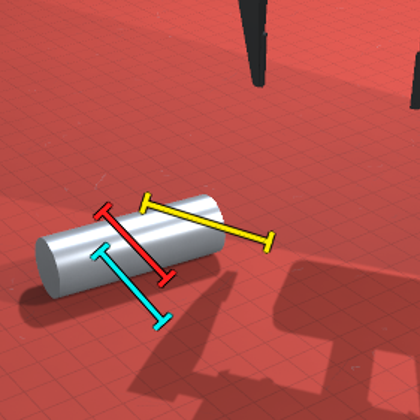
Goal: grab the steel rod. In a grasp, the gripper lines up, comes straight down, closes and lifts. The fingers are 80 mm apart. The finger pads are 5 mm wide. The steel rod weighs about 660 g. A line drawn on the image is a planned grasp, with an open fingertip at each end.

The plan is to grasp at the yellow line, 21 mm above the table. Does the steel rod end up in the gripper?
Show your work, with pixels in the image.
Open fingertips: (145, 203) and (269, 242)
Way in: clear.
The fingers overlap it by 13 mm from their tips.
They meet a corner or a slope.
That's too steep for friction to hold.
Answer: No.
